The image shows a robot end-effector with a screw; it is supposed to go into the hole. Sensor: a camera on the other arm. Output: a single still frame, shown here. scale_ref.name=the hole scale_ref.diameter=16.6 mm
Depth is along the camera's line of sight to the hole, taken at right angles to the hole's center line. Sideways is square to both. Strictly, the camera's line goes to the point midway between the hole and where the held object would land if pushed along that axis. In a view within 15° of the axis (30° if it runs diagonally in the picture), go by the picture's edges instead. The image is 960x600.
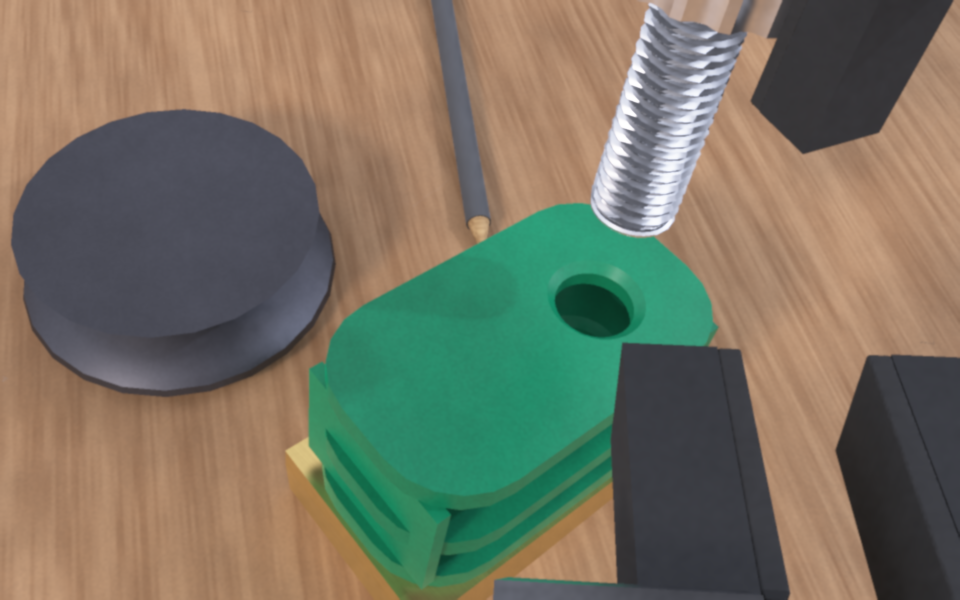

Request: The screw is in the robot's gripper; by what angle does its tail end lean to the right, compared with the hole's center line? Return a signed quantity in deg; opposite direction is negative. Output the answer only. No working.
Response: -1
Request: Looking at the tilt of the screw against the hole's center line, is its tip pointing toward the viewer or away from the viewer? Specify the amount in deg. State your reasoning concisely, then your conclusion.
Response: If it were straight, the screw would be seen about 47° from end-on
It's seen about 50° from end-on
Its tail end leans 50 - 47 = 3° away from the viewer, so its tip points toward the viewer
Answer: toward, 3°
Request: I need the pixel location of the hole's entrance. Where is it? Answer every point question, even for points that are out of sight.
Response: [596, 298]
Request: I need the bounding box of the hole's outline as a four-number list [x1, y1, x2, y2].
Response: [556, 267, 636, 331]
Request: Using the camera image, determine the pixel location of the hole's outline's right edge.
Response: [635, 313]
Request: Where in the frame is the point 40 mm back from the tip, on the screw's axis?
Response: [698, 17]
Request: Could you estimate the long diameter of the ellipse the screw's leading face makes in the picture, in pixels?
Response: 80 px
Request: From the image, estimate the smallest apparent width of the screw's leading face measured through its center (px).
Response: 52 px
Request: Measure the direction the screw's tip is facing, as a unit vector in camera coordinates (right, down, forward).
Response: [-0.14, 0.66, 0.74]
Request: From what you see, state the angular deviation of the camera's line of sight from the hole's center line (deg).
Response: 41°
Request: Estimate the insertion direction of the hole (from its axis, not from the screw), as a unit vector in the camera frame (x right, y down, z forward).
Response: [-0.14, 0.62, 0.77]
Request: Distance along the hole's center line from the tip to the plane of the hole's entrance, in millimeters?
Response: 26.2 mm
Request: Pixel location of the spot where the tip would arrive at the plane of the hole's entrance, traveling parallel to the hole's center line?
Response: [597, 298]
